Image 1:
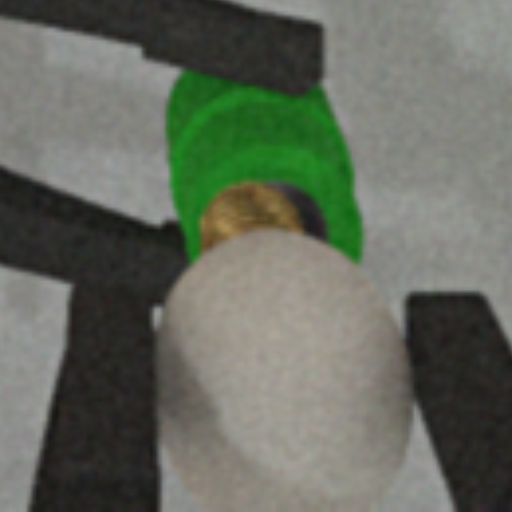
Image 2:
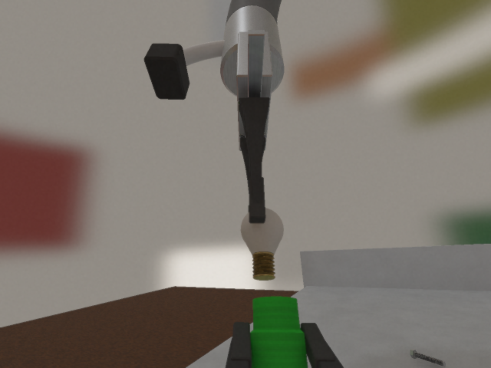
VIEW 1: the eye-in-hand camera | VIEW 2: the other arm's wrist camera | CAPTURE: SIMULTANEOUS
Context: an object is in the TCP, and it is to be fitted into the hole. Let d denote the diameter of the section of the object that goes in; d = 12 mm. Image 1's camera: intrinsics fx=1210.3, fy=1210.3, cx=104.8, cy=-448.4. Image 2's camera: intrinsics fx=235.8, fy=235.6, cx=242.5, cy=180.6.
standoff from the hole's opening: 9.2 mm
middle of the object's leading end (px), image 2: (264,278)
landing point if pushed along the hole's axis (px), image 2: (264,298)
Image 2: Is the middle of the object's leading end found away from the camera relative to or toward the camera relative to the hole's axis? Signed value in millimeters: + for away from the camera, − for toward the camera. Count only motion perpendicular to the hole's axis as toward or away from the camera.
-4.6
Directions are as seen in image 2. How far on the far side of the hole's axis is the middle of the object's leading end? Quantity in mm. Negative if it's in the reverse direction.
-4.6
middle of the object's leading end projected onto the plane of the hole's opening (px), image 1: (242,191)
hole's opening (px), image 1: (275,235)
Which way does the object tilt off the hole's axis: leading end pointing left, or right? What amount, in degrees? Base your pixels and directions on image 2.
0 degrees
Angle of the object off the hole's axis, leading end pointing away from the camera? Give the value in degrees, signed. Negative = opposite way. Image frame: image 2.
0
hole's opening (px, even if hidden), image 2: (274,299)
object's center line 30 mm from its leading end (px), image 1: (284,403)
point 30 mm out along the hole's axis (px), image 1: (313,395)
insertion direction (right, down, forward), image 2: [-0.01, 0.83, -0.56]
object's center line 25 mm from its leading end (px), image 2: (262,231)
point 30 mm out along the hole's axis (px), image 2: (271,241)
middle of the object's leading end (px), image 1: (250,230)
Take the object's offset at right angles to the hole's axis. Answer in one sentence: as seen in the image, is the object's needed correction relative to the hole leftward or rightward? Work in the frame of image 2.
Its needed correction is rightward.
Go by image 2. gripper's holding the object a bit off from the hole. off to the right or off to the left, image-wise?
to the left
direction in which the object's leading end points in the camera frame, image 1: [0.01, 0.03, 1.00]
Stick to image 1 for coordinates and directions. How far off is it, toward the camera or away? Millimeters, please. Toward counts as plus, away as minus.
+6.0 mm
